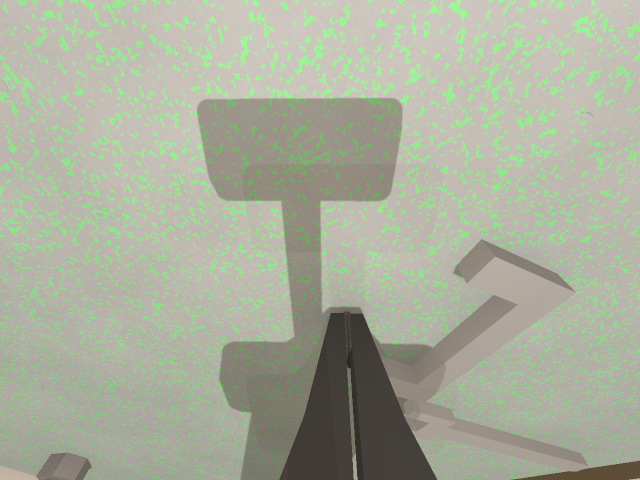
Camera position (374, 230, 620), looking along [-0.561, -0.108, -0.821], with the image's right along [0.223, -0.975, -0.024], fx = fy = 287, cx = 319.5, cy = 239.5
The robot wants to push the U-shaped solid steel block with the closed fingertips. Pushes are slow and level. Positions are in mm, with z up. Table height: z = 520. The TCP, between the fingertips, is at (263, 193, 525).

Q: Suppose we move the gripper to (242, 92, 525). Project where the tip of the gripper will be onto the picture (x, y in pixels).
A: (503, 373)

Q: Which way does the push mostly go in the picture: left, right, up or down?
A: right

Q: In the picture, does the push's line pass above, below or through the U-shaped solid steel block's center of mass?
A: Below it

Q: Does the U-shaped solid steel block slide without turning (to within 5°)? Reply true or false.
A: false

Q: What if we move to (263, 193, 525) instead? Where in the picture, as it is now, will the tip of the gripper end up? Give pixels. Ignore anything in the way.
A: (346, 321)
